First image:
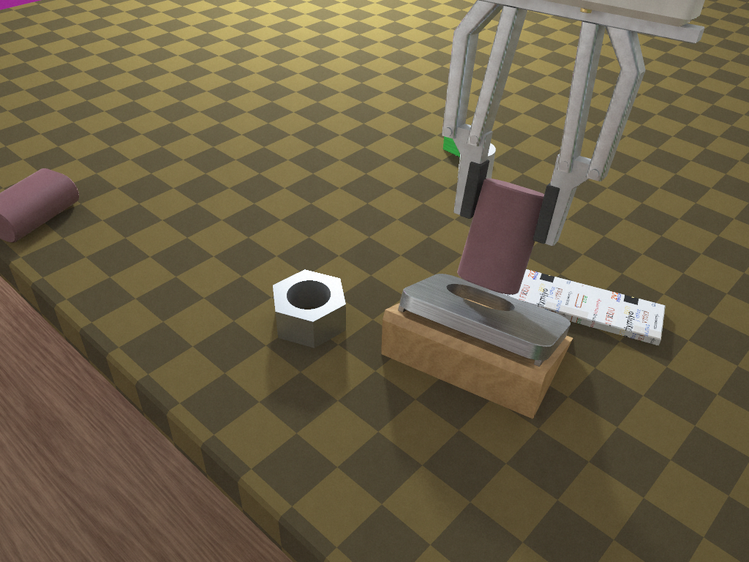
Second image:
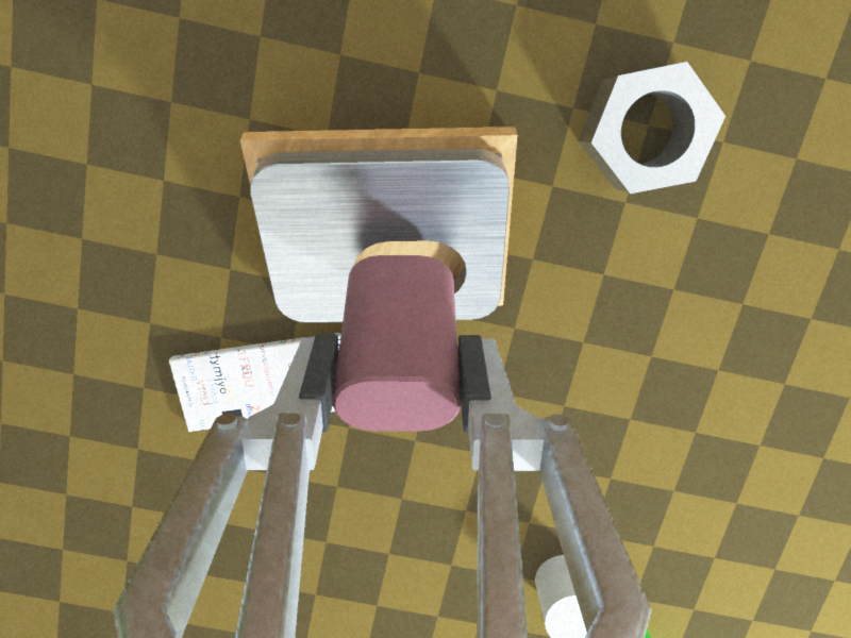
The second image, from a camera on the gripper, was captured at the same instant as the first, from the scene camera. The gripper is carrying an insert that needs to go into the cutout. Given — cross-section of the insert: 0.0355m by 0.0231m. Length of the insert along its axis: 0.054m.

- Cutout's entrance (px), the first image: (480, 296)
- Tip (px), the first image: (487, 283)
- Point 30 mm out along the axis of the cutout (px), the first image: (495, 246)
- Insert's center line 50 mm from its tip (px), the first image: (514, 195)
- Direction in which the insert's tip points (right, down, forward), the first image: [-0.24, 0.93, 0.28]
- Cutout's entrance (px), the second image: (409, 273)
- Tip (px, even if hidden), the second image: (400, 281)
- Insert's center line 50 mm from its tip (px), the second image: (397, 394)
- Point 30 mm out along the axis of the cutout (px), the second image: (408, 332)
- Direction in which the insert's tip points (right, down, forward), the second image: [-0.01, -0.68, 0.73]
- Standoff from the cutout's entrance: 10 mm
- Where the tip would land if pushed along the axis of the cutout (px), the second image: (401, 262)
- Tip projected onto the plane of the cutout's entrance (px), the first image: (482, 300)

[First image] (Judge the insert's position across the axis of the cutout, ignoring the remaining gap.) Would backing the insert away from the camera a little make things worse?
No

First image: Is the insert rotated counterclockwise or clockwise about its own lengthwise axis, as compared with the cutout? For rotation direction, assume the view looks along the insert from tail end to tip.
Clockwise

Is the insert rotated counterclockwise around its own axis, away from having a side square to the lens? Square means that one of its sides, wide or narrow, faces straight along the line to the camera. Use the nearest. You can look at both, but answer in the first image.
No

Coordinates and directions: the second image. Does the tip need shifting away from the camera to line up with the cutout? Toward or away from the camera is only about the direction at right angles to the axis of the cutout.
Yes

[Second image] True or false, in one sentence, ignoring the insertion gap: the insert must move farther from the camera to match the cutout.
True, it must move farther from the camera.
